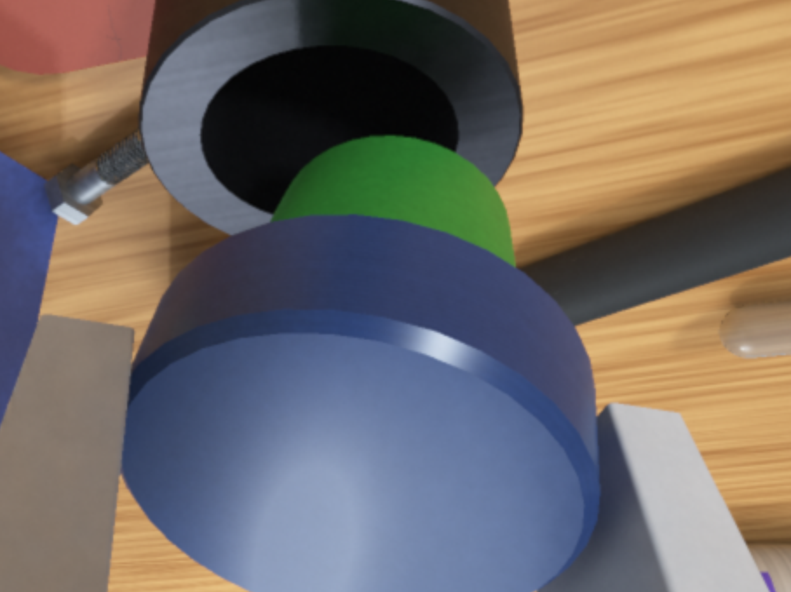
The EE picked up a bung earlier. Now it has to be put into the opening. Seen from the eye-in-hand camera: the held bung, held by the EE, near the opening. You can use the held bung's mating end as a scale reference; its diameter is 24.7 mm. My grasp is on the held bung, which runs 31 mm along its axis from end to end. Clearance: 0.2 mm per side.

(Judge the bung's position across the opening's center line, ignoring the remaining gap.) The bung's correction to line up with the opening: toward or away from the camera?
Toward

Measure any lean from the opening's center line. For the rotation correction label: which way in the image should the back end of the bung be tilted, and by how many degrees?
Right, 8.6°

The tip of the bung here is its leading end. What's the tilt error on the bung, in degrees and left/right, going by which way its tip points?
8.6° right

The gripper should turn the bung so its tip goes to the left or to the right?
So the tip goes to the left.

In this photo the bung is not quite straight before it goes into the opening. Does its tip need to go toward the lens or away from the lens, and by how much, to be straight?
Toward the lens, 15.4°

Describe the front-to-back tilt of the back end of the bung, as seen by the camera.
Leaning toward the camera

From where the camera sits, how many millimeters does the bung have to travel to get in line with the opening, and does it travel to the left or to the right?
6.0 mm, to the left

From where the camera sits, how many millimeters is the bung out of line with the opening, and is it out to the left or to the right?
6.0 mm, to the right
